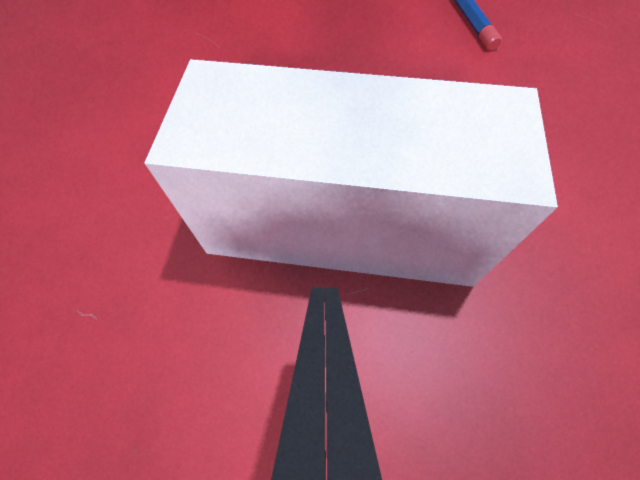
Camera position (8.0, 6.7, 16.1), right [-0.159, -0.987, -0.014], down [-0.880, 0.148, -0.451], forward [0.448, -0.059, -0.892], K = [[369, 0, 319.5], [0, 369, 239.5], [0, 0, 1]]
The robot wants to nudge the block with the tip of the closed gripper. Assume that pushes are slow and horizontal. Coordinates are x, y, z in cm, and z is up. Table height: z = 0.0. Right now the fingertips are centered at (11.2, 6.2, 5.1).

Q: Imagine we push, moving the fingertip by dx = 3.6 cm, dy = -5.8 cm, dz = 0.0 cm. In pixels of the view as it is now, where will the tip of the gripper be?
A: (468, 187)

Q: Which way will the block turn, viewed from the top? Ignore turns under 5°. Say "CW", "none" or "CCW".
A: CCW

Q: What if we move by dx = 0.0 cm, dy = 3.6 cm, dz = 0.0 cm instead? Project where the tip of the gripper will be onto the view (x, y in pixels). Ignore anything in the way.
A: (208, 327)

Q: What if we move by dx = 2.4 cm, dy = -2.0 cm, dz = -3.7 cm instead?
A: (361, 271)

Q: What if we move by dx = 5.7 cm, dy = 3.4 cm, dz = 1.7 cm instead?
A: (194, 142)

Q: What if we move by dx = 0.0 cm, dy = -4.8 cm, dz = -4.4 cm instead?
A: (437, 320)

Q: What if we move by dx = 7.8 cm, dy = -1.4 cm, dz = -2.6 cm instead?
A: (327, 157)

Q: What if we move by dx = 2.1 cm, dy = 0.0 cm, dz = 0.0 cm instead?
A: (314, 247)

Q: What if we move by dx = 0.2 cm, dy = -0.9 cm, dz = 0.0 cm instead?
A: (353, 297)
